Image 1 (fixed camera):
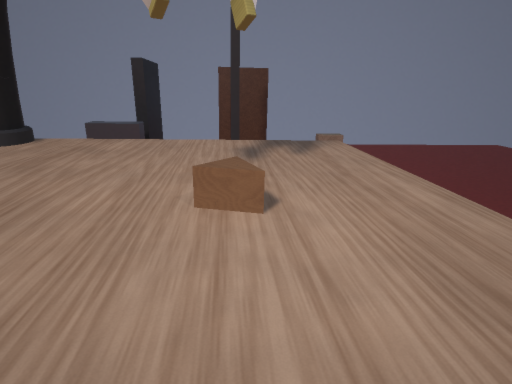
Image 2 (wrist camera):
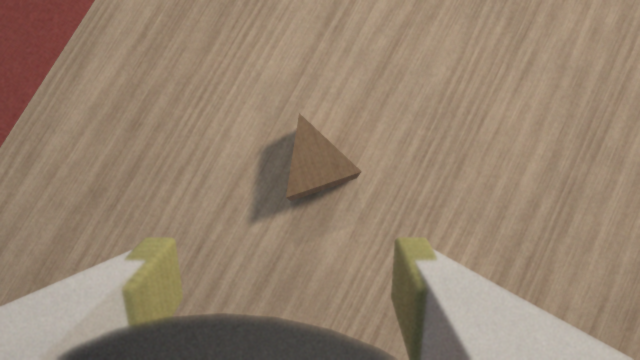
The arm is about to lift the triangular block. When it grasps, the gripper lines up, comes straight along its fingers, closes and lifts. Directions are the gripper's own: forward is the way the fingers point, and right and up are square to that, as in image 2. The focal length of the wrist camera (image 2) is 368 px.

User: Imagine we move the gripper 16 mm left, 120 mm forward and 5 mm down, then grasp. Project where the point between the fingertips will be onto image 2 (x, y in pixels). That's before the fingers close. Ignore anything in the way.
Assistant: (277, 169)

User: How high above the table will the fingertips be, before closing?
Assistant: 19 mm

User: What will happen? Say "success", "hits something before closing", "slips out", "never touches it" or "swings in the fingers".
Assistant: hits something before closing
